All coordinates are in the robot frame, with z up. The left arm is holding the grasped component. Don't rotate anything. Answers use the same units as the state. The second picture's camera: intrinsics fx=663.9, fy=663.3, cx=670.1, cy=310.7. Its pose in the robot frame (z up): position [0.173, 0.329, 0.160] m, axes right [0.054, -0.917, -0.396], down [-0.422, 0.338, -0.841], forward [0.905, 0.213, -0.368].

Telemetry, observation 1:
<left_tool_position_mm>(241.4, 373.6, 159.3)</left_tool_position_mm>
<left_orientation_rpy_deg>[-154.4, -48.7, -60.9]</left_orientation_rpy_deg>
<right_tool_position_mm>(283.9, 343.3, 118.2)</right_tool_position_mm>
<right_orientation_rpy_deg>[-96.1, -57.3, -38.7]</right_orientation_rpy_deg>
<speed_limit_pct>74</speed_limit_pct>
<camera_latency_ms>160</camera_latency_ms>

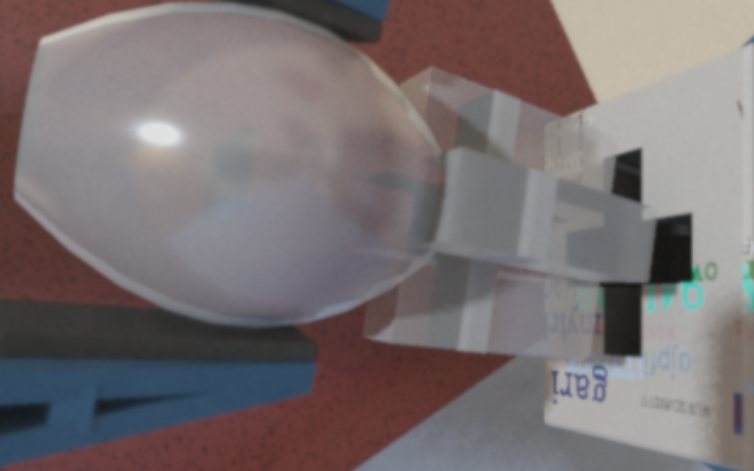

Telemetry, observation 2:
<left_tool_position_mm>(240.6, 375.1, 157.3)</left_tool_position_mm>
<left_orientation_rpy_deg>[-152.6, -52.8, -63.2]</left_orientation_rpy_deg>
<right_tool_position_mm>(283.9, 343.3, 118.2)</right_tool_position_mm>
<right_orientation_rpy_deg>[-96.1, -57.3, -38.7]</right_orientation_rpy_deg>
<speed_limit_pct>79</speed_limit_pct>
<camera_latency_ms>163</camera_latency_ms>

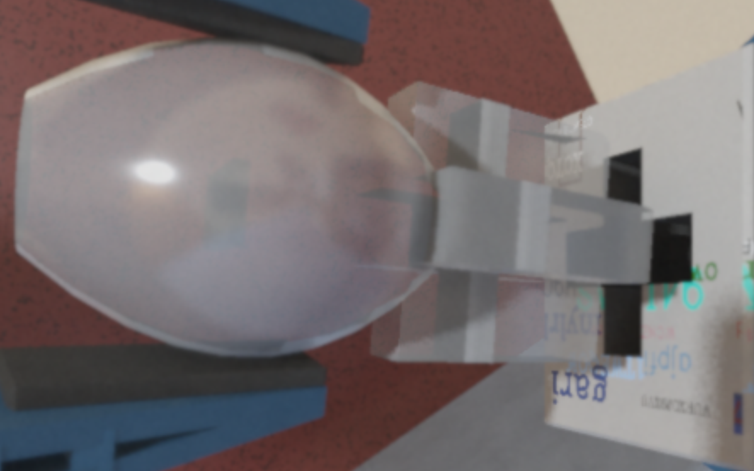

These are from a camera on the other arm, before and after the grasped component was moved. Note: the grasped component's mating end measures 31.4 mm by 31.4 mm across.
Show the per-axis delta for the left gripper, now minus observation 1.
(-0.8, 1.5, -2.0)

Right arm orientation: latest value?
[-96.1, -57.3, -38.7]

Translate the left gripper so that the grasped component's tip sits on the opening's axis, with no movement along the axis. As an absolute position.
(242.0, 376.8, 157.3)
